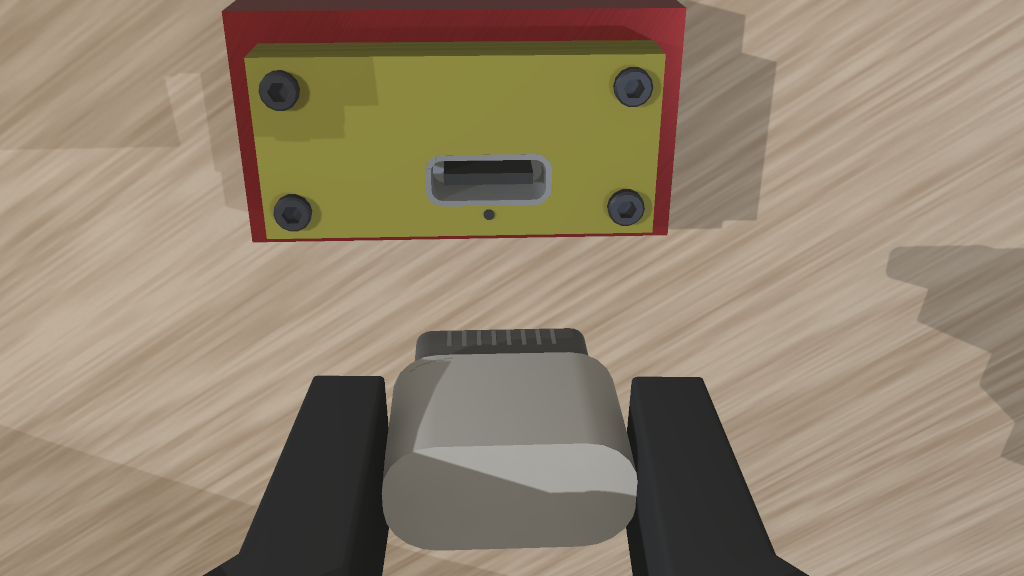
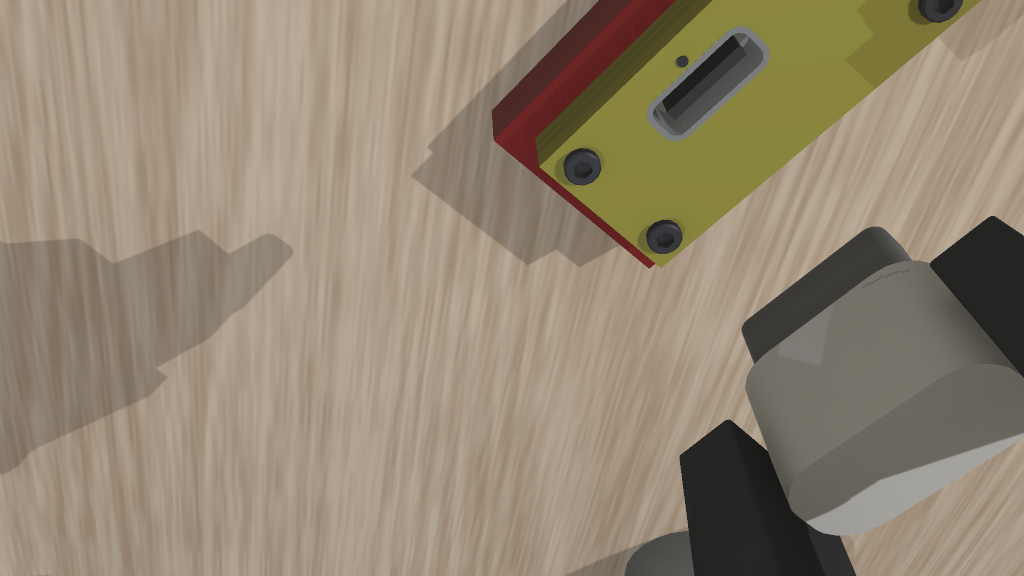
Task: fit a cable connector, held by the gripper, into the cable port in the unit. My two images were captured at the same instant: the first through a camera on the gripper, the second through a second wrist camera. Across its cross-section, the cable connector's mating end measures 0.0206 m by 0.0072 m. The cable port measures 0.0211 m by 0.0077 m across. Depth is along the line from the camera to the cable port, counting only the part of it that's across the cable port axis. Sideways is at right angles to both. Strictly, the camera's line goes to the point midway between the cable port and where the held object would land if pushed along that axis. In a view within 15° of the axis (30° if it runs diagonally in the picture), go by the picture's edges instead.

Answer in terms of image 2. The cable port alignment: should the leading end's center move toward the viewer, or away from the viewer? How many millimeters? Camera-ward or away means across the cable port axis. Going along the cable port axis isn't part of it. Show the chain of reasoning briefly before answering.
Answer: Image 2: leading end at (820, 292), cable port at (707, 85)
Image 1: leading end at (500, 354), cable port at (488, 180)
Let g be the gap along the axis, d the offset away from image 2's camera, and s the offset to the right in image 2
s ≈ 0.1 mm
In image 2 it looks 28.0 mm out along the axis: 0.45 g + 0.9 d = 28.0
In image 1 it looks 21.3 mm out along the axis: 0.34 g - 0.89 d - 0.29 s = 21.3
Solving: g = 62.4 mm, d = -0.1 mm
So: away, 0.1 mm

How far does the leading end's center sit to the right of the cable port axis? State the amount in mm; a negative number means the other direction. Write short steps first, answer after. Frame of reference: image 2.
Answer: Leading end at (820, 292), cable port at (707, 85)
Gap along the axis ≈ 62.9 mm
Pushed straight in, it lands at (707, 85)
Its miss has a component of 0.9 px to the right
Scale that way ≈ 5.97 px/mm
Offset = 0.9 / 5.97 = 0.2 mm
So: 0.2

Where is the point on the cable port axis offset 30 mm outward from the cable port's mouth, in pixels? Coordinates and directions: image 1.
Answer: (493, 246)

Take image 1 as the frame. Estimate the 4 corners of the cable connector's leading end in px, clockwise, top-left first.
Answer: (415, 330), (585, 326), (582, 377), (418, 381)

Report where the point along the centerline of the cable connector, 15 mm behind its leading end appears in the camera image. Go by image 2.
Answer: (864, 372)

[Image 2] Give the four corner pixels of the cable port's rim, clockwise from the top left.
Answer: (647, 113), (740, 27), (768, 57), (676, 140)

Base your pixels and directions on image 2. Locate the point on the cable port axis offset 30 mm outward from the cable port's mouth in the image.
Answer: (750, 165)

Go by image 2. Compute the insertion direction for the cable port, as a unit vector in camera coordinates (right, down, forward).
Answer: [-0.04, -0.58, 0.82]

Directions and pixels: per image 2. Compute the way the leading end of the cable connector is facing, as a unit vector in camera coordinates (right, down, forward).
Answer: [-0.04, -0.57, 0.82]

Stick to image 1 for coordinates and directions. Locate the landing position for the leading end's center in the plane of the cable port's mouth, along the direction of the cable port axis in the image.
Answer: (487, 180)
